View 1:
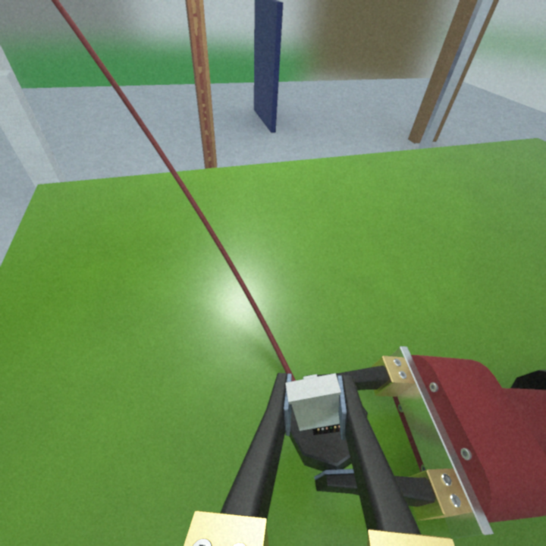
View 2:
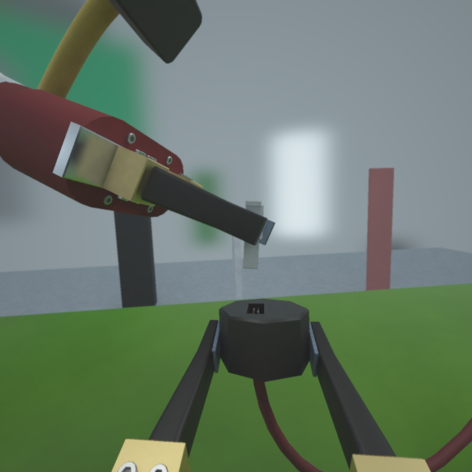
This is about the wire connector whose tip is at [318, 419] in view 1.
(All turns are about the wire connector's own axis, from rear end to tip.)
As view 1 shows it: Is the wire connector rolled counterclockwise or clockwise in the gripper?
counterclockwise
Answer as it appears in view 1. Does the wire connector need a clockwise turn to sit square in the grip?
yes
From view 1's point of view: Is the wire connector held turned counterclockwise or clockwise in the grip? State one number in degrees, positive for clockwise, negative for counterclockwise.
-12
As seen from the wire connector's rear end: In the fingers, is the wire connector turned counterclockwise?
yes
